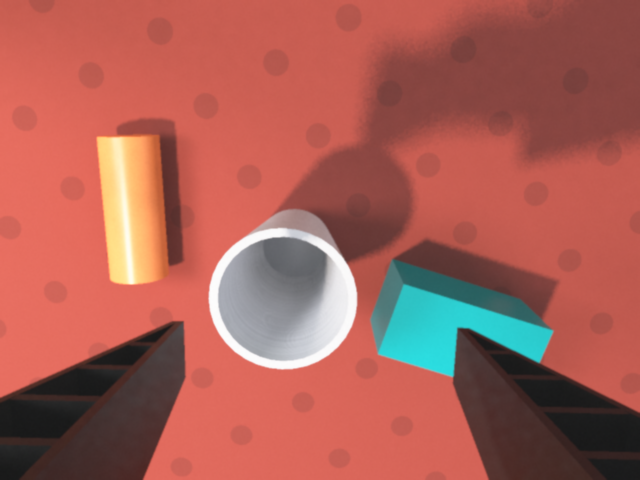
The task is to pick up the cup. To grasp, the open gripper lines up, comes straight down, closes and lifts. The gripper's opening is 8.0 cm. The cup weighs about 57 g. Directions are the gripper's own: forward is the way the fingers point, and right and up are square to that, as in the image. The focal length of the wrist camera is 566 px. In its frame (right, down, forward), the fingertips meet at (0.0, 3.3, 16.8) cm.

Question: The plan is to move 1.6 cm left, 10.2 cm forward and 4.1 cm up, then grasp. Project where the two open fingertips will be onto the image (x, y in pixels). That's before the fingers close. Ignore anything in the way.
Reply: (201, 171) and (377, 175)

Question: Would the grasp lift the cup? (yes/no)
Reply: no

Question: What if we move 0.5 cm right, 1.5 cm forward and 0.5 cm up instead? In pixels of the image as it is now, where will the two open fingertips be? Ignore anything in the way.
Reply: (212, 317) and (461, 322)

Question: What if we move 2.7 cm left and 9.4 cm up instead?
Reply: (68, 7) and (376, 15)
